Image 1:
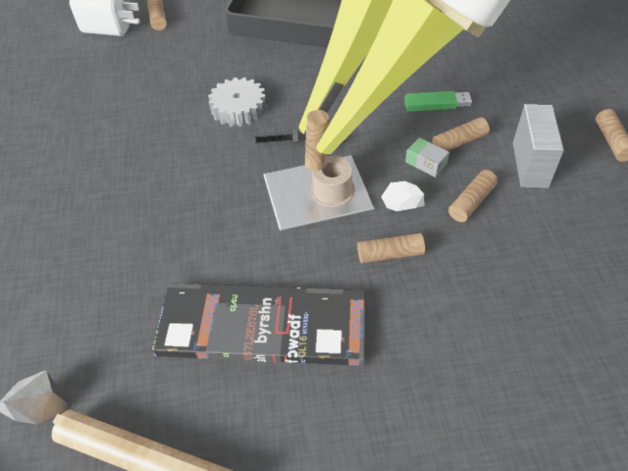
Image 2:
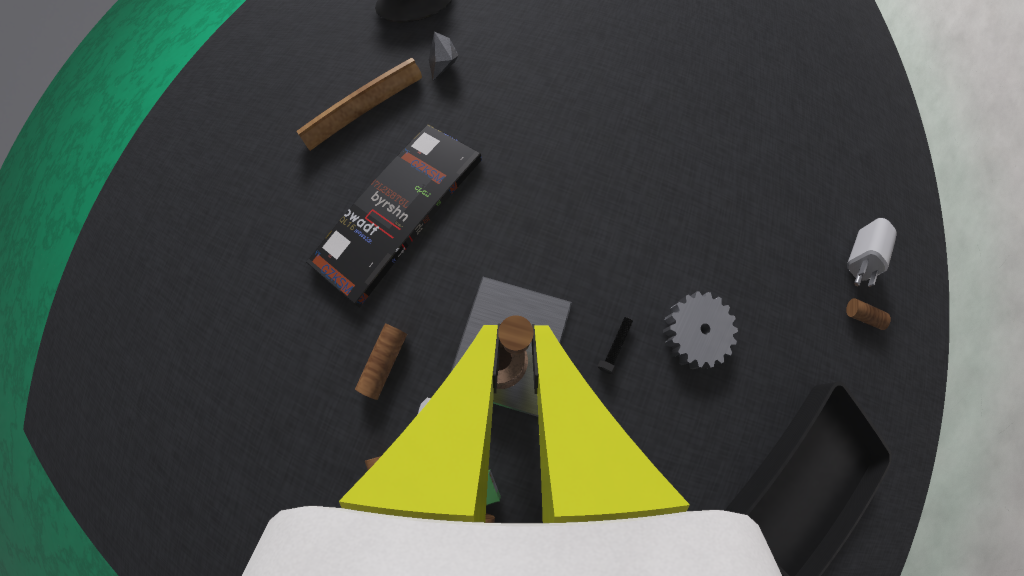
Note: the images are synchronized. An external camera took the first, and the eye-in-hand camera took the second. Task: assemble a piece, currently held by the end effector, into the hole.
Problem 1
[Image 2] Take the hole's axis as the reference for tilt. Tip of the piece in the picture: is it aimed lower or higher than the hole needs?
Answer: higher

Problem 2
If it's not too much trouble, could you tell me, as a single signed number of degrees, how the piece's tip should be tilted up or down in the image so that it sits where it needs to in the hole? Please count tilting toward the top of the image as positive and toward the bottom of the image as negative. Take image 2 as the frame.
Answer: -4.5°

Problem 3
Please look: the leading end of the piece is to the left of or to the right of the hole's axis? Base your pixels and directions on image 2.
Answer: Right

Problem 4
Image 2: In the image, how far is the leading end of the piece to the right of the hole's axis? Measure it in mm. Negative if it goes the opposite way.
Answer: 9.5

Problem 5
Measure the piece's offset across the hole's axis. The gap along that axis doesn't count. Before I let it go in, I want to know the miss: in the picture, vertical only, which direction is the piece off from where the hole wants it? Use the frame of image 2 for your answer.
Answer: Up
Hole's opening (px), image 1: [332, 169]
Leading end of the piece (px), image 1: [315, 163]
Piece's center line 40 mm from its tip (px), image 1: [317, 119]
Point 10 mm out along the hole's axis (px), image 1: [332, 159]
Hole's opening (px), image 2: [497, 356]
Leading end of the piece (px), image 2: [516, 340]
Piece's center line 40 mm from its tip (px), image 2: [515, 333]
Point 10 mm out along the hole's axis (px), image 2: [496, 354]
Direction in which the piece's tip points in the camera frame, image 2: [0.01, 0.20, 0.98]
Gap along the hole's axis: 2.3 mm
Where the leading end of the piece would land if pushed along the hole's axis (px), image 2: [516, 341]
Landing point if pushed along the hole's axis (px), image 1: [315, 166]

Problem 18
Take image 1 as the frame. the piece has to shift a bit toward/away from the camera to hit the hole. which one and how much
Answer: toward, 4.1 mm

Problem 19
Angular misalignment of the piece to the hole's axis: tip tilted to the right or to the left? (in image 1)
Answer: Left

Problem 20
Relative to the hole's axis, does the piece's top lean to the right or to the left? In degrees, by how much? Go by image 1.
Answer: Right, 4.0 deg
